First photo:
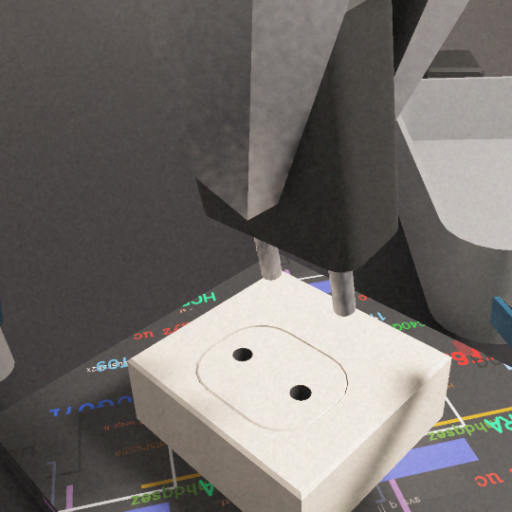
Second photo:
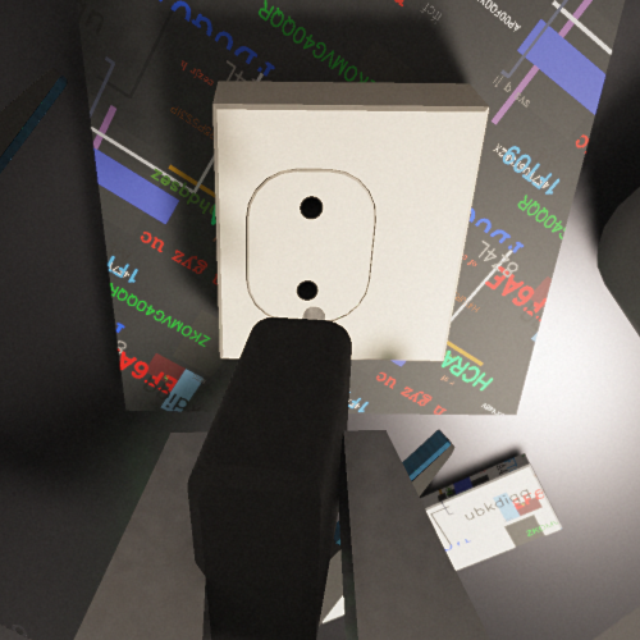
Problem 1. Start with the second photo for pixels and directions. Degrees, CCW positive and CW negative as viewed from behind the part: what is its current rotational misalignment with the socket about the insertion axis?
2°
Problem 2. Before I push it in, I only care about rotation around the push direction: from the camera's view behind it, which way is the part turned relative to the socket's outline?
Counterclockwise
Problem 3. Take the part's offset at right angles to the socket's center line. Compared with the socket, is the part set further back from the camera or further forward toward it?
Further back
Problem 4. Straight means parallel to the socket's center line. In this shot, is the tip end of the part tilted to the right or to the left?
It's tilted to the right.
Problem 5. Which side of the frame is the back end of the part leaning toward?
Left
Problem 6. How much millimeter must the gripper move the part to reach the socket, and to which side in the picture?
1.1 mm to the right
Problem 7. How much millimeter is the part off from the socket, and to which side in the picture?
1.1 mm to the left
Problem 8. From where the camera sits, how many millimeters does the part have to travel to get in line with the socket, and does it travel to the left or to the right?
1.1 mm, to the right
